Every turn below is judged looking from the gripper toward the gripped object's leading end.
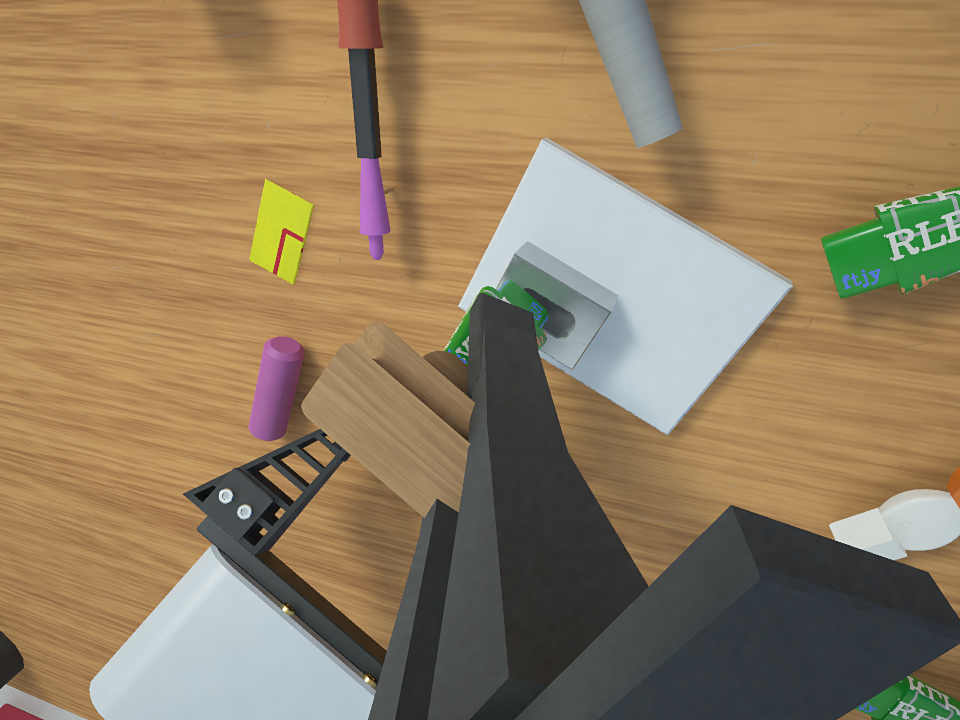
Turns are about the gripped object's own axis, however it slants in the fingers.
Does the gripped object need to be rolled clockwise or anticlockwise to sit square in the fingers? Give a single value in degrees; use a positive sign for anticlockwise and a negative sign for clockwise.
11
